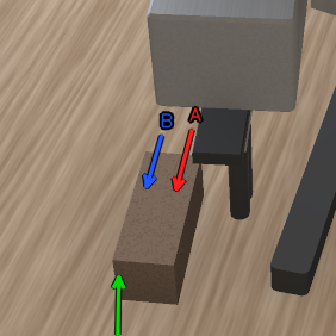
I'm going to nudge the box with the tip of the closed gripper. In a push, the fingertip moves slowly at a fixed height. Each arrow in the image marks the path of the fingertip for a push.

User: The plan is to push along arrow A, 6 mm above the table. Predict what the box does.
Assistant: It slides along with almost no turn.
